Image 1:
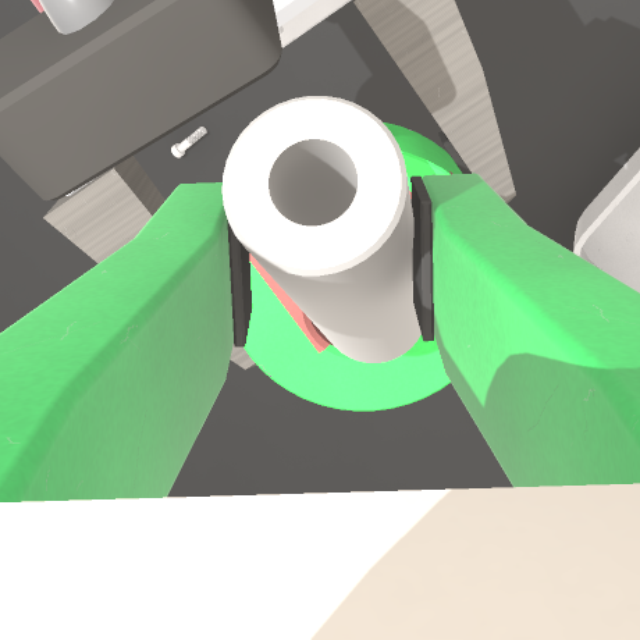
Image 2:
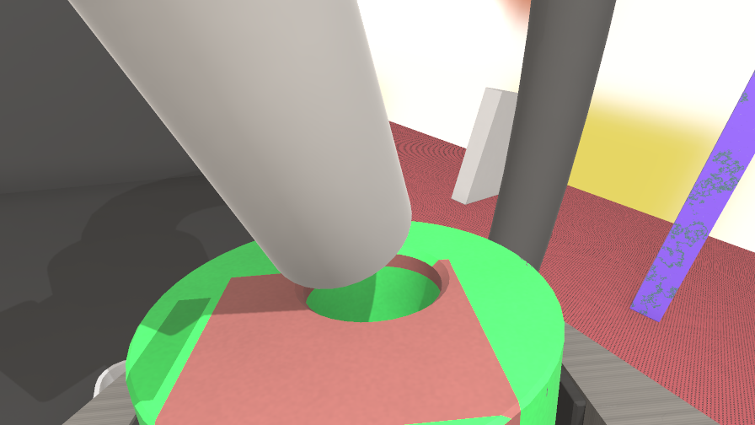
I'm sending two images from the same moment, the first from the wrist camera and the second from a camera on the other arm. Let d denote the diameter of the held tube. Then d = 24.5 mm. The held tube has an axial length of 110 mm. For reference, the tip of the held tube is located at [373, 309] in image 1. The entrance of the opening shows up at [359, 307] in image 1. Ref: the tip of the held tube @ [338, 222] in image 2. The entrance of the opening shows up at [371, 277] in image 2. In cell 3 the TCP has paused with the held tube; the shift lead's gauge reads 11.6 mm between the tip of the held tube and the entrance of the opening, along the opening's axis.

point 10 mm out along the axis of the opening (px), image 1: [360, 323]
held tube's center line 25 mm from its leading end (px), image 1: [364, 290]
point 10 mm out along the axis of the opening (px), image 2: [367, 225]
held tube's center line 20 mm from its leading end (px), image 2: [293, 130]
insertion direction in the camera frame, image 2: [0.07, 0.93, 0.35]
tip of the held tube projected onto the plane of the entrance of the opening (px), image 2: [344, 284]
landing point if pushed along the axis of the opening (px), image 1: [371, 290]
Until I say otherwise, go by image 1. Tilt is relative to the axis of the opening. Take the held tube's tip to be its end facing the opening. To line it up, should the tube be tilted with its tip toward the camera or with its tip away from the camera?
Tilt it 31° with its tip toward the camera.
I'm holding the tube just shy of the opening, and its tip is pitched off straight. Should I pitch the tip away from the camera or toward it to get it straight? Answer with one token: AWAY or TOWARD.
TOWARD
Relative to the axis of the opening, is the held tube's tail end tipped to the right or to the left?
left
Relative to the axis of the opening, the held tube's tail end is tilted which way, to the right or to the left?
left
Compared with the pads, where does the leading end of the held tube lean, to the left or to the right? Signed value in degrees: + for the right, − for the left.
+6
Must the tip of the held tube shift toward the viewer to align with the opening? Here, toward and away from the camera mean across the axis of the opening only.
no
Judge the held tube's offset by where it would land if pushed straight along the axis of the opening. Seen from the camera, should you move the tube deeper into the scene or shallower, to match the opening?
Deeper
